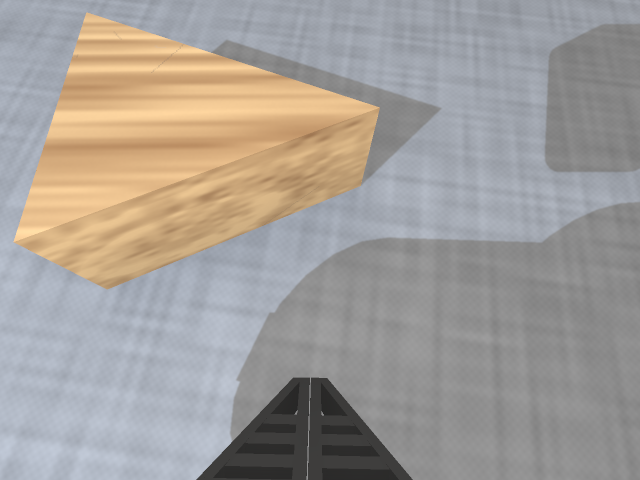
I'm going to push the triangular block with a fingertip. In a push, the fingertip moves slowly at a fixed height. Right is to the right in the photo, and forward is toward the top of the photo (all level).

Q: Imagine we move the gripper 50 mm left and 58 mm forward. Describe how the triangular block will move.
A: It slides, and turns clockwise by about 35° (seen from above).

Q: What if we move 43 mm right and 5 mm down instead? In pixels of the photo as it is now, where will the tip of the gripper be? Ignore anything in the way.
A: (492, 389)

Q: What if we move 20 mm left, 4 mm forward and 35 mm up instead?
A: (154, 355)

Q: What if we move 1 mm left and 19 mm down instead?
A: (306, 390)
